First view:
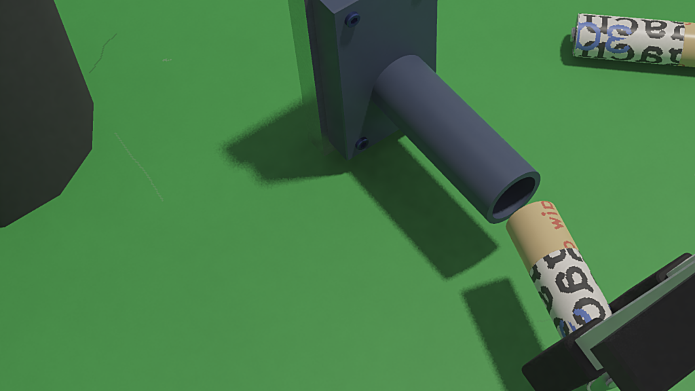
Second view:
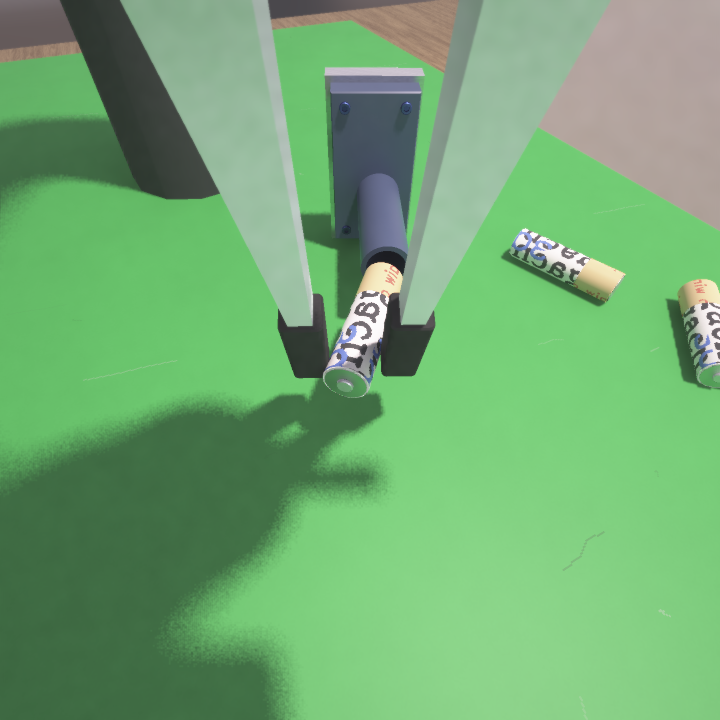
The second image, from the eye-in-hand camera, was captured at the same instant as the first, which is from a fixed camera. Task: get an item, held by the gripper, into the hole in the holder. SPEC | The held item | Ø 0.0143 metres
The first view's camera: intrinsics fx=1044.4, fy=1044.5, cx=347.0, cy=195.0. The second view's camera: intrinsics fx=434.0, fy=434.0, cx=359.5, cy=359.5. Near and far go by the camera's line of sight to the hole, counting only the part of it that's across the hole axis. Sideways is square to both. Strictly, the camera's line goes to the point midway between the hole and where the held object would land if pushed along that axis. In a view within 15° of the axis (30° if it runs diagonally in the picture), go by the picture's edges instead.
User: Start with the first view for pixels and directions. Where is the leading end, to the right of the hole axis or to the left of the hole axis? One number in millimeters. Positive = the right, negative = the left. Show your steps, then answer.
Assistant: Leading end at [529, 216], hole at [513, 197]
Gap along the axis ≈ 7.9 mm
Pushed straight in, it lands at [510, 197]
Its miss has a component of 2.0 px to the left
Scale that way ≈ 3.68 px/mm
Offset = 2.0 / 3.68 = 0.5 mm
Answer: -0.5

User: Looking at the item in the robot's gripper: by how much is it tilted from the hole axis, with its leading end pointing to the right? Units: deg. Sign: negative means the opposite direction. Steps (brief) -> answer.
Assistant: Leading end at [529, 216]
30 mm back along its center line: [578, 309]
If it were straight, that would be at [607, 295]
The difference has a component of 30.7 px to the left
At about 3.96 px/mm, that's 30.7 / 3.96 = 7.8 mm
Its rear end leans asin(7.8 / 30) = 15° that way, so its leading end points to the right
Answer: 15

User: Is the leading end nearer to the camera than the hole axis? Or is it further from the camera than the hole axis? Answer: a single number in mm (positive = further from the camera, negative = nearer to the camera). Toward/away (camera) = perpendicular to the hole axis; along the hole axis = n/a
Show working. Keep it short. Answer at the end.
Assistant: The first view: leading end at [529, 216], hole at [513, 197]
The second view: leading end at [384, 278], hole at [385, 267]
Let g be the gap along the axis, d the offset away from the first view's camera, and s the offset to the right in the first view
s ≈ -0.5 mm
In the first view it looks 6.6 mm out along the axis: 0.92 g + 0.39 d = 6.6
In the second view it looks 3.7 mm out along the axis: 0.63 g + 0.74 d - 0.24 s = 3.7
Solving: g = 8.0 mm, d = -2.0 mm
Answer: -2.0
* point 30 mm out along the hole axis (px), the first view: [589, 273]
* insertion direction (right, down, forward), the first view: [-0.58, -0.66, 0.48]
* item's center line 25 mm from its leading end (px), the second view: [366, 325]
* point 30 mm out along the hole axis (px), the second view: [392, 324]
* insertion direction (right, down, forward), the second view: [-0.03, -0.77, 0.64]
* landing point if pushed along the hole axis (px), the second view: [382, 264]

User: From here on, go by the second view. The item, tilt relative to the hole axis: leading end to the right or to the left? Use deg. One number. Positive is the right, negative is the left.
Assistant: 17

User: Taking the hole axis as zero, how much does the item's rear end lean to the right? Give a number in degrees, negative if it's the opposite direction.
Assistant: -17
